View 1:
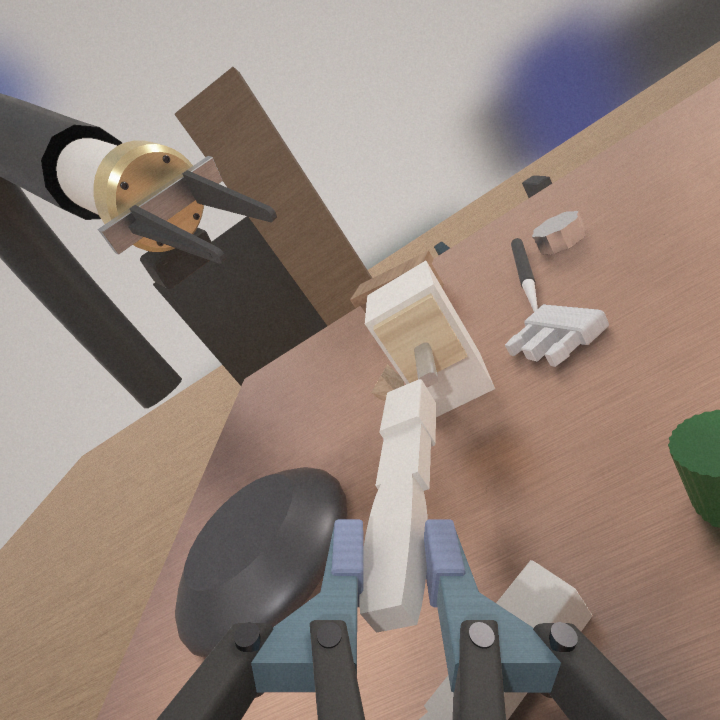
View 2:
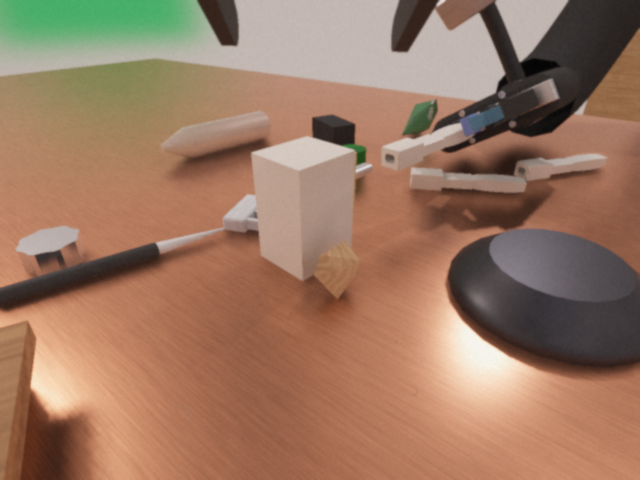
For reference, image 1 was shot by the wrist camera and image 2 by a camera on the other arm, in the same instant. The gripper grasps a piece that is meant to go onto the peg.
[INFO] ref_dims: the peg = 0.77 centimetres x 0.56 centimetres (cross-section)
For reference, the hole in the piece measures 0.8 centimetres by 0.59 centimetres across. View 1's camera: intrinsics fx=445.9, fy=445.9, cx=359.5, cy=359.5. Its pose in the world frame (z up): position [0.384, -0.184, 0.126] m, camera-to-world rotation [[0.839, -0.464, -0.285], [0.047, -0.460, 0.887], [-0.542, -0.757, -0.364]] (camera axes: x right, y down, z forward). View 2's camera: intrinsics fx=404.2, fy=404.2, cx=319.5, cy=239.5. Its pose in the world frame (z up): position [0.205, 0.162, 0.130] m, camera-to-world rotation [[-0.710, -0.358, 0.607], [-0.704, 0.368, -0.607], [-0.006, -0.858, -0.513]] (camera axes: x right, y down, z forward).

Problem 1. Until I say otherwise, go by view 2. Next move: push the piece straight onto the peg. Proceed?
Not yet. Tilt the piece's tail end 6.4° away from the camera, pivoting on its leading end. Move the piece 7.5 mm away from the camera. Then slide it straight on.

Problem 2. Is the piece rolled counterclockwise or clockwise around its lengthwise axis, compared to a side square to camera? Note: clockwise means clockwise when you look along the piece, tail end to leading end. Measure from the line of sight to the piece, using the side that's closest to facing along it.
counterclockwise

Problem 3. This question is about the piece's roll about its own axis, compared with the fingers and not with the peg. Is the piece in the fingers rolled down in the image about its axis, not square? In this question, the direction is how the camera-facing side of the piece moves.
yes
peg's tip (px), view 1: (428, 380)
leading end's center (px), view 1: (411, 398)
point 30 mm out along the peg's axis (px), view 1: (436, 424)
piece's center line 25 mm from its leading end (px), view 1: (407, 440)
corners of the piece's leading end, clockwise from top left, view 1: (386, 392), (421, 378), (437, 404), (402, 418)
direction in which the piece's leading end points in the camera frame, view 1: [0.16, -0.47, 0.87]
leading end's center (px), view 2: (389, 158)
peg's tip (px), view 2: (367, 167)
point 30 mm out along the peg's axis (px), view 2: (396, 156)
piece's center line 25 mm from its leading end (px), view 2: (415, 148)
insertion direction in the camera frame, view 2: [-0.70, 0.37, -0.61]
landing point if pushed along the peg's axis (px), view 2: (376, 164)
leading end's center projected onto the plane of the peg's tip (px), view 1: (409, 380)
